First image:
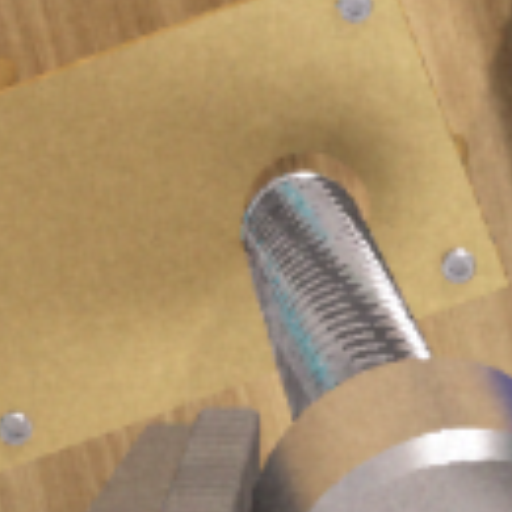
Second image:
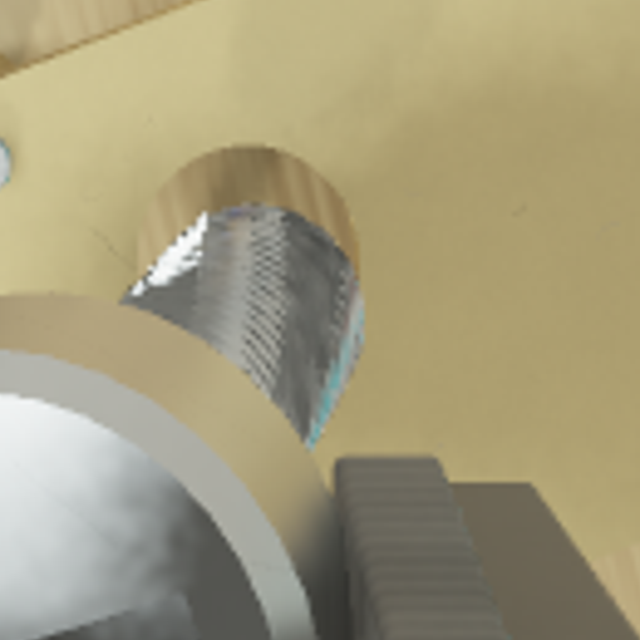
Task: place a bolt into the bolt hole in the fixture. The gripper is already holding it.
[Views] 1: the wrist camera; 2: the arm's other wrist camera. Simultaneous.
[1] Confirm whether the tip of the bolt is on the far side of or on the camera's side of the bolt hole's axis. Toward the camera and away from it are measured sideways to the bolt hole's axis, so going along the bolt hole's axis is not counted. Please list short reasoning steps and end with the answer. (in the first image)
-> The first image: tip at (300, 227), bolt hole at (307, 212)
The second image: tip at (261, 308), bolt hole at (248, 259)
Let g be the gap along the axis, d the offset away from the first image's camera, and s the offset to the right in the first image
s ≈ -0.6 mm
In the first image it looks 2.0 mm out along the axis: 0.37 g + 0.93 d = 2.0
In the second image it looks 3.6 mm out along the axis: 0.21 g - 0.81 d - 0.55 s = 3.6
Solving: g = 9.4 mm, d = -1.6 mm
Answer: camera's side
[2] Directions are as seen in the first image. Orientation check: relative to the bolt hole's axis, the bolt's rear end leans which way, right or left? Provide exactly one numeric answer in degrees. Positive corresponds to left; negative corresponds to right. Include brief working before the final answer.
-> Tip at (300, 227)
50 mm back along its center line: (374, 415)
If it were straight, that would be at (257, 420)
The difference has a component of 113.6 px right
At about 10.01 px/mm, that's 113.6 / 10.01 = 11.3 mm
Its rear end leans asin(11.3 / 50) = 13° that way, so its tip points left
Answer: -13
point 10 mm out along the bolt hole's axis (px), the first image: (301, 241)
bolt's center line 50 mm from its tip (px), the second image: (130, 498)
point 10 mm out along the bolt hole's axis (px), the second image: (259, 286)
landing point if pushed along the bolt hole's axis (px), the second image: (251, 281)
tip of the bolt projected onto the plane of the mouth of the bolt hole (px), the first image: (306, 200)
